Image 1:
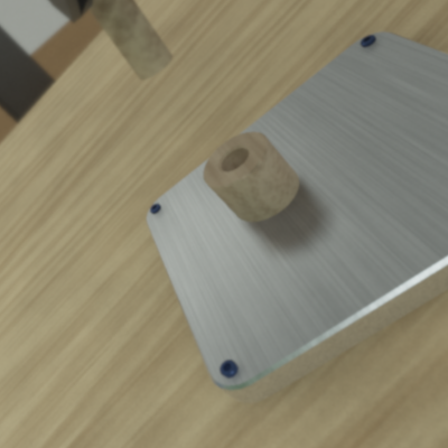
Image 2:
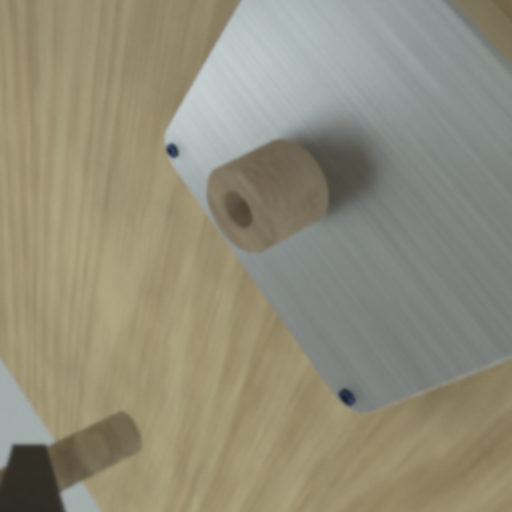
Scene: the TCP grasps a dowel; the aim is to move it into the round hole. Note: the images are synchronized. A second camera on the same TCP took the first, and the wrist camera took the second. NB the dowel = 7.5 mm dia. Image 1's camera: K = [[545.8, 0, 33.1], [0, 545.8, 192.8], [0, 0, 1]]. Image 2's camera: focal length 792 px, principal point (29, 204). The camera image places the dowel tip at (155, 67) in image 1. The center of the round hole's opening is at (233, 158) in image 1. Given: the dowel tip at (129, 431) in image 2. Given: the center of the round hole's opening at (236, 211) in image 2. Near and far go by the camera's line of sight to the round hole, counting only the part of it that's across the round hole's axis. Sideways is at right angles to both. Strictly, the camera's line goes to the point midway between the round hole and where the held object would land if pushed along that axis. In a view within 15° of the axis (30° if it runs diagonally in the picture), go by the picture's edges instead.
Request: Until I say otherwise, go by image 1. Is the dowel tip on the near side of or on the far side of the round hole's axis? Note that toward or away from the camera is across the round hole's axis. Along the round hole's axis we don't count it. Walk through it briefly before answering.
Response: Image 1: tip at (155, 67), round hole at (233, 158)
Image 2: tip at (129, 431), round hole at (236, 211)
Let g be the gap along the axis, d the offset away from image 1's camera, and s the offset to the right in image 1
s ≈ 0.6 mm
In image 1 it looks 22.9 mm out along the axis: 0.84 g + 0.55 d = 22.9
In image 2 it looks 25.0 mm across the axis (down is positive): -0.97 d - 0.22 s = 25.0
Solving: g = 44.2 mm, d = -25.9 mm
Final answer: Near side

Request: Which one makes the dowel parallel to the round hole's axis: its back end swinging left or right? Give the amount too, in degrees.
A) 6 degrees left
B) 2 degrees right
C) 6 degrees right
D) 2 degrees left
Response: A

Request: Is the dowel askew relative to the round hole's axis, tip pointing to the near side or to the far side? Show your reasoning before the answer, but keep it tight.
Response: If it were straight, the dowel would be seen about 69° from end-on
It's seen about 73° from end-on
Its back end leans 73 - 69 = 4° to the far side, so its tip points to the near side
Final answer: Near side
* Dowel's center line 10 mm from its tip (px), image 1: (126, 26)
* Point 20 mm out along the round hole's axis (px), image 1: (188, 108)
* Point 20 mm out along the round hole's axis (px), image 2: (158, 251)
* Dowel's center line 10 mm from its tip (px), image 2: (80, 455)
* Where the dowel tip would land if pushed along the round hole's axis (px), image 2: (316, 317)
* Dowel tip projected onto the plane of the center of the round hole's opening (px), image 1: (278, 204)

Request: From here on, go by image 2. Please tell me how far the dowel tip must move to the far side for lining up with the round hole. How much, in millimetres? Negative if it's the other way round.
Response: 4.0

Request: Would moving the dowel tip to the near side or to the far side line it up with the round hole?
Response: Far side

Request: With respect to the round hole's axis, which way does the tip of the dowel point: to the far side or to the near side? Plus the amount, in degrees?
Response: 5 degrees to the far side
